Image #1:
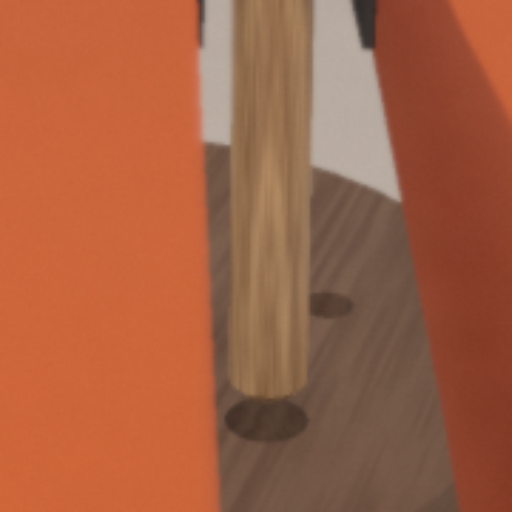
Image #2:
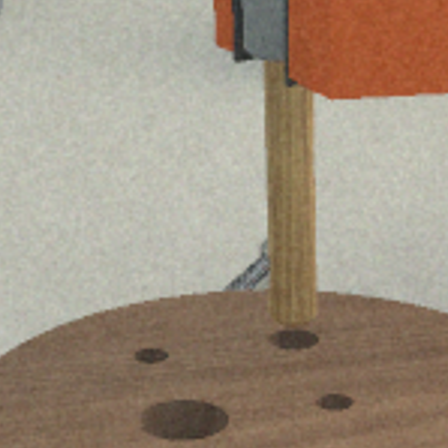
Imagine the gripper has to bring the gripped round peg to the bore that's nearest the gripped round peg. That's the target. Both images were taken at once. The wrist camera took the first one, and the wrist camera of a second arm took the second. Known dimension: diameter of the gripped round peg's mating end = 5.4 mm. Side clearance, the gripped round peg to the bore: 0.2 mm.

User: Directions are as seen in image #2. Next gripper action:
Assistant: It's lined up and straight, so slide it straight in.
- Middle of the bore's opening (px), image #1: (266, 419)
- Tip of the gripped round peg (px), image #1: (268, 388)
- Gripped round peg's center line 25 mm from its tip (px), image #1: (272, 48)
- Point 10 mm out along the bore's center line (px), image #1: (268, 290)
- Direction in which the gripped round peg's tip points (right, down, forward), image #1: [-0.01, 0.97, 0.26]
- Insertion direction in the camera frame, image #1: [-0.01, 0.96, 0.28]
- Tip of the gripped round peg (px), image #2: (293, 320)
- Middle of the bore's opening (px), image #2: (294, 339)
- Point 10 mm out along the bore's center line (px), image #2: (294, 259)
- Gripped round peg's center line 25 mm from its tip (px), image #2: (289, 114)
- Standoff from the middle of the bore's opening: 2 mm
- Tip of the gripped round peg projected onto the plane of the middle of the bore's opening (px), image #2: (293, 339)
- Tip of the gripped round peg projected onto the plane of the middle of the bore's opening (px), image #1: (267, 419)
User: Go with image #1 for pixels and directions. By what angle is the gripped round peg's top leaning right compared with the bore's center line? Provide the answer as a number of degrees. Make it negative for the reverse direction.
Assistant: 0
